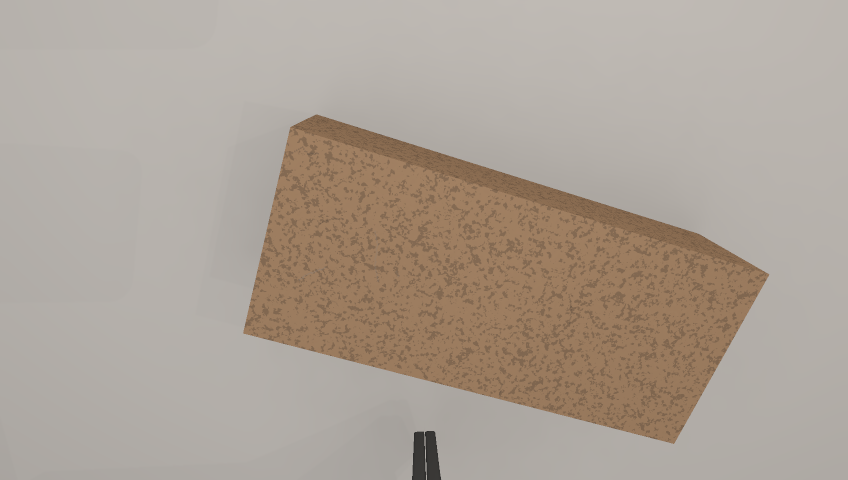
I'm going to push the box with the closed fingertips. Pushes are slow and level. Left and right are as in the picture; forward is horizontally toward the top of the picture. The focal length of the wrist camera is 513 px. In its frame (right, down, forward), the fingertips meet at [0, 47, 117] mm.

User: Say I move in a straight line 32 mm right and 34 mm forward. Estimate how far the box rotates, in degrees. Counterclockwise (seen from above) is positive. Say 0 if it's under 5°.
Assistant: 28
